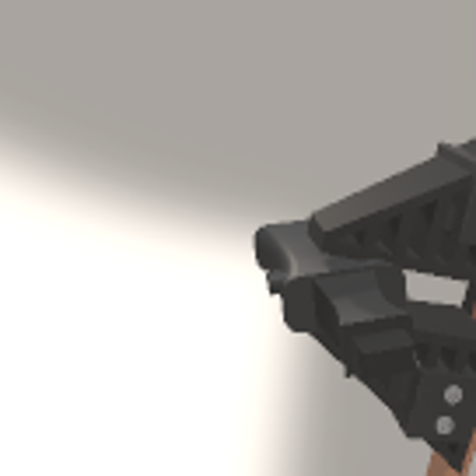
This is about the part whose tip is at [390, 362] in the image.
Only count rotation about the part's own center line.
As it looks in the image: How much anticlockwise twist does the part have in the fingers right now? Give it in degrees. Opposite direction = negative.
18.0

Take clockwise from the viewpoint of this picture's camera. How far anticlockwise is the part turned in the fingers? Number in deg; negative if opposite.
18.0

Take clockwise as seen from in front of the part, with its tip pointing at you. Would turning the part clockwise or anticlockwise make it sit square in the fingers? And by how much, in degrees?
18.0° clockwise
